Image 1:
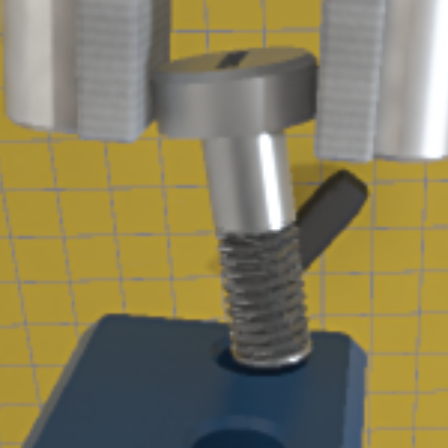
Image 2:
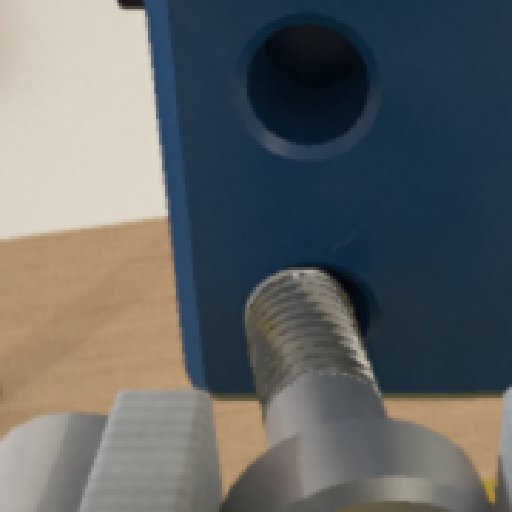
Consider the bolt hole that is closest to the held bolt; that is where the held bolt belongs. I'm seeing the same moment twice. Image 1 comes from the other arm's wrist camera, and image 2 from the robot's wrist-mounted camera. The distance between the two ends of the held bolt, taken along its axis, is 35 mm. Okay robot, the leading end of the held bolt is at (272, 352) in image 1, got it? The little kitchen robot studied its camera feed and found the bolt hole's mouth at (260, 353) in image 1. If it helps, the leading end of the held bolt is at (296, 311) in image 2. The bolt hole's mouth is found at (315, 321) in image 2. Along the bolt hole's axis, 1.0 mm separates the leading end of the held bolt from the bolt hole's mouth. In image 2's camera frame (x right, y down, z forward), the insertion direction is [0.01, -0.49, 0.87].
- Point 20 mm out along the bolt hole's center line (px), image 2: (307, 443)
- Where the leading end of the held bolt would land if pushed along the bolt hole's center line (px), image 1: (272, 360)
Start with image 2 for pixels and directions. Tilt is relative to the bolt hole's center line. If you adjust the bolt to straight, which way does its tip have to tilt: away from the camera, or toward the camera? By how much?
Away from the camera, 3.6 degrees
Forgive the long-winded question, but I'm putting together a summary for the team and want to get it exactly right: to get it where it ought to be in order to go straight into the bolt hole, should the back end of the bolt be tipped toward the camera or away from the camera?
Toward
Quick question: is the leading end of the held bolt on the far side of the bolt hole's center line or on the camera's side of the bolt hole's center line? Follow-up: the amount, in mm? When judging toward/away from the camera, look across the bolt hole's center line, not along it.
1.4 mm to the camera's side
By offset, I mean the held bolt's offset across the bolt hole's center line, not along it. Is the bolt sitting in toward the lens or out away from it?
in
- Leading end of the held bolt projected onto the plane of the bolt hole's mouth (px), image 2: (297, 306)
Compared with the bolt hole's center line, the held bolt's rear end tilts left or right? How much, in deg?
10.8° right
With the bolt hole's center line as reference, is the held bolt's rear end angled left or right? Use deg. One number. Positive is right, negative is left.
+10.8
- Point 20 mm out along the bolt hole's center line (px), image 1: (267, 200)
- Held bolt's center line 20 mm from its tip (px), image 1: (251, 193)
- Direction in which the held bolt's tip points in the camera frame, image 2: [-0.17, -0.55, 0.82]
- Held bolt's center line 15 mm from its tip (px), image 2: (321, 408)
